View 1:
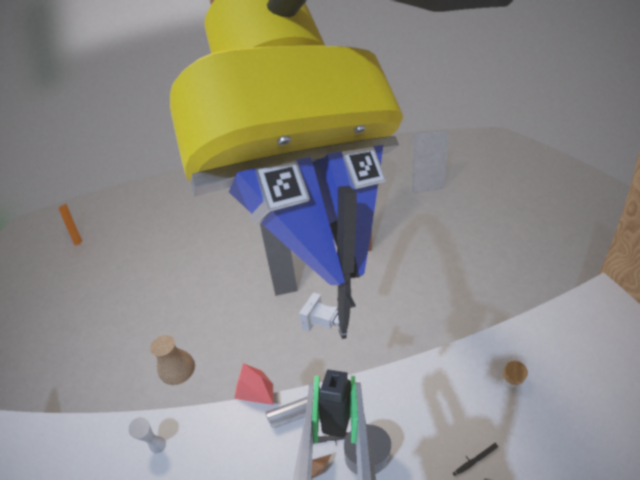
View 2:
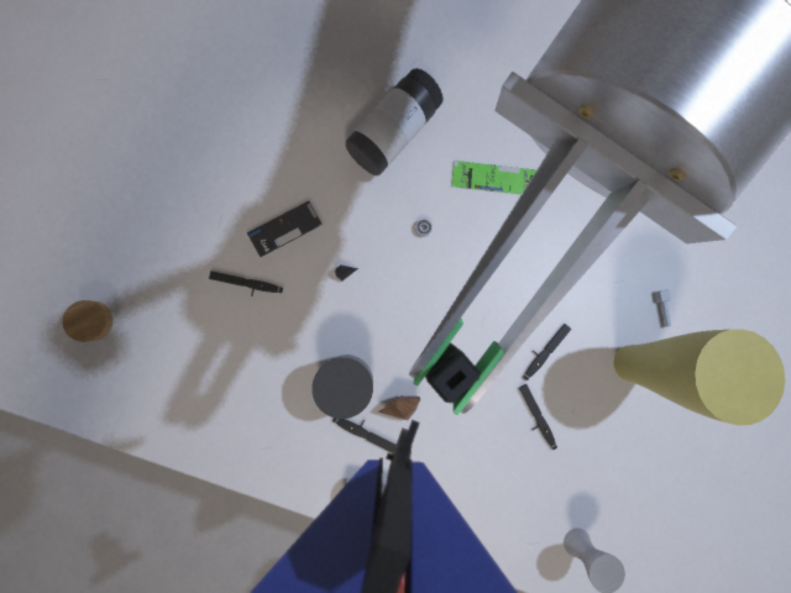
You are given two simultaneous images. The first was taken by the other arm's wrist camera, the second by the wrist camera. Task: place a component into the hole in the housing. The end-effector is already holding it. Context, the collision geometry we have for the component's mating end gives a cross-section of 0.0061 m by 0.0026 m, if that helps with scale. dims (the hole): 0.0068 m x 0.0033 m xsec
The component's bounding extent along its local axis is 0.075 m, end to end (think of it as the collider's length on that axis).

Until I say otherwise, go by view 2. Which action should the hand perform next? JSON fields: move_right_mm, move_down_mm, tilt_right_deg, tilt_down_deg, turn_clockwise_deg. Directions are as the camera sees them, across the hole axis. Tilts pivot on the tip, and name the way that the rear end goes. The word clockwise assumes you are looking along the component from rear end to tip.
{"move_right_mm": 17.8, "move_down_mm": -17.5, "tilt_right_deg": 2, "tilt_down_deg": 2, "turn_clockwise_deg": 29}
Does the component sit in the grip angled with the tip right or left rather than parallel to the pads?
Right
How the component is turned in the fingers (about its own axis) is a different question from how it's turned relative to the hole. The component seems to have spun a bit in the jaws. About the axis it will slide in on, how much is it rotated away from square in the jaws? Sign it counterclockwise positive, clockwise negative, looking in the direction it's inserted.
-17.3°
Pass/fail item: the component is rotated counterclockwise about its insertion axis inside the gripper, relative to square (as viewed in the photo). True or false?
False
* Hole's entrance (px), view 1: x=334, y=381
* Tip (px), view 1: x=342, y=335
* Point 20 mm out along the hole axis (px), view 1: x=332, y=351
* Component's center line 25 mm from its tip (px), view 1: x=344, y=296
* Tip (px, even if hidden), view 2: x=402, y=436
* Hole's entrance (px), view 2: x=455, y=380
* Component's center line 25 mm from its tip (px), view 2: x=399, y=463
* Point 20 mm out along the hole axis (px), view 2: x=464, y=392
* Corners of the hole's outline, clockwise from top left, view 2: x=445, y=383, x=460, y=369, x=466, y=377, x=451, y=390
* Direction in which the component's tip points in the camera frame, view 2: [0.03, 0.04, 1.00]
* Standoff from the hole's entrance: 4.7 mm
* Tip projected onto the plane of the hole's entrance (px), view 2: x=402, y=432
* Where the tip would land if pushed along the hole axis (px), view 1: x=342, y=342
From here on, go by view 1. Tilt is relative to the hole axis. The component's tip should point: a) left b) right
b
